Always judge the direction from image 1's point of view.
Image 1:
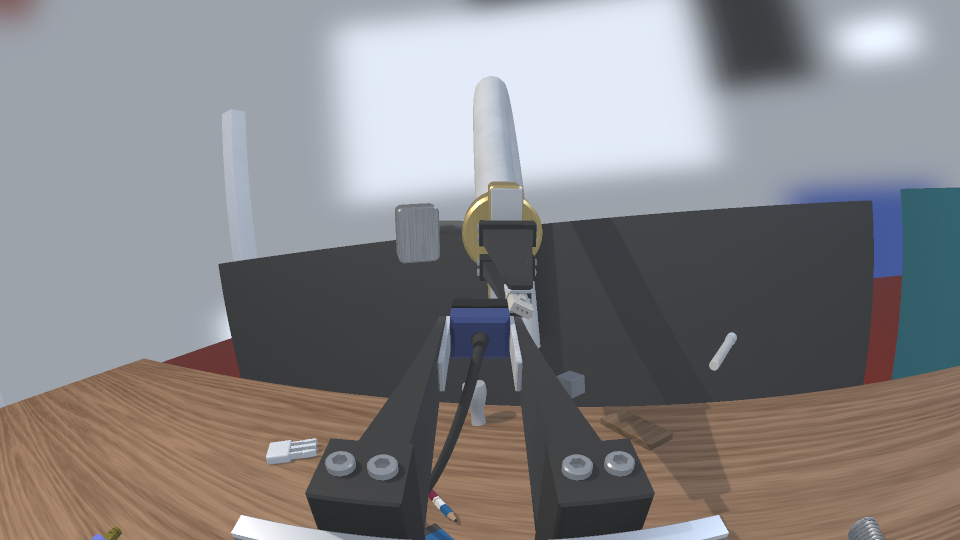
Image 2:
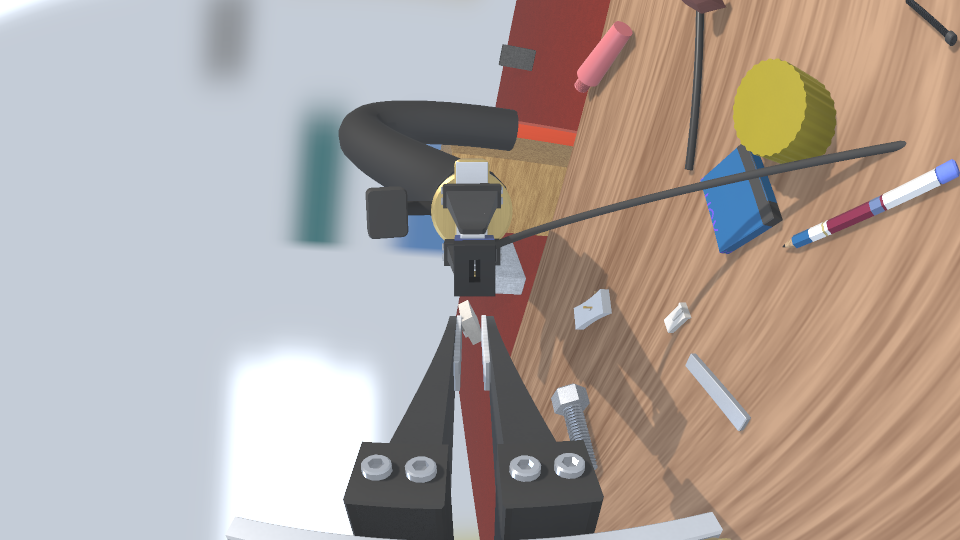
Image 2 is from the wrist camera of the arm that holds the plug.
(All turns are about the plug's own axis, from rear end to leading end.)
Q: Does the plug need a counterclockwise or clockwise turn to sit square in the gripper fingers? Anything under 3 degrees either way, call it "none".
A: Counterclockwise
